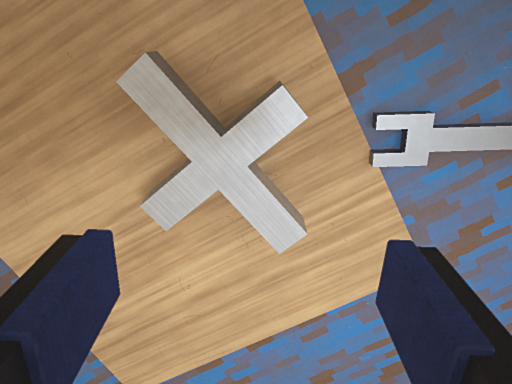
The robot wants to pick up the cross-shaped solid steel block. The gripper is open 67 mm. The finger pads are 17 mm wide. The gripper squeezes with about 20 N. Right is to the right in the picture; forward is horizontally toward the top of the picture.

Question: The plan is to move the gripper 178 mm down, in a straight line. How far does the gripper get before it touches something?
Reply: About 148 mm

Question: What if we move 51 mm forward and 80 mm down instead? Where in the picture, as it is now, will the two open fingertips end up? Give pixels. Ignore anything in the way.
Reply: (169, 42) and (335, 49)

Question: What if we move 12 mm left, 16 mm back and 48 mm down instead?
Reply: (135, 230) and (306, 236)

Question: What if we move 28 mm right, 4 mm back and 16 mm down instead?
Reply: (232, 243) and (455, 251)

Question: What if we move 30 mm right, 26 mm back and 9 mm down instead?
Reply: (240, 319) and (460, 326)

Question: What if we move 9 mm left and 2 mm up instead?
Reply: (79, 267) and (347, 276)

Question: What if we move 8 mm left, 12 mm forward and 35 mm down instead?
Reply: (124, 174) and (327, 181)
